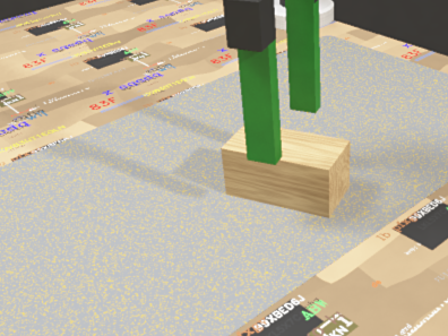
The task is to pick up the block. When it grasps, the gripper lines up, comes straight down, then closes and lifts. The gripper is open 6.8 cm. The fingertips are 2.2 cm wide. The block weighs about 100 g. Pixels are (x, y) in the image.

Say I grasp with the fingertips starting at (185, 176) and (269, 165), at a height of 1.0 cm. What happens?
A finger hits the block on the way in.
